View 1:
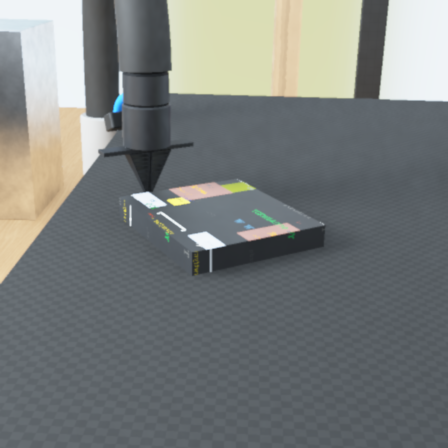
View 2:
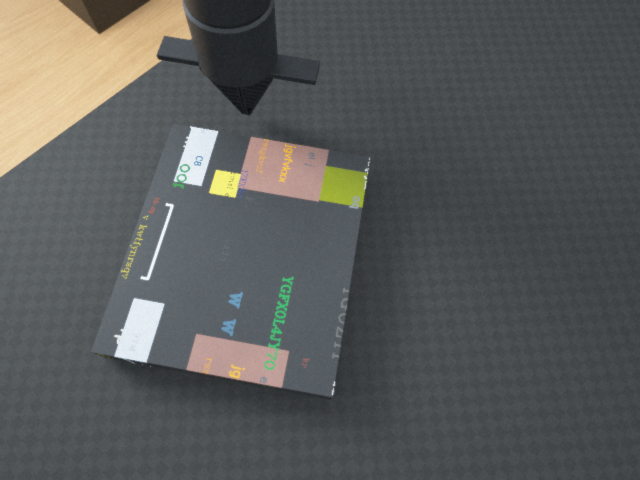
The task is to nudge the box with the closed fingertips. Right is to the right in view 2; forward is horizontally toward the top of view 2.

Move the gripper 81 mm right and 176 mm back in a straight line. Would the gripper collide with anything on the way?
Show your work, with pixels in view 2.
Path of the gripper's tip: (247, 110) to (333, 288)
Height above the table: 13 mm to 13 mm
After 39 mm, a finger hits the box at (256, 138).
Answer: Yes
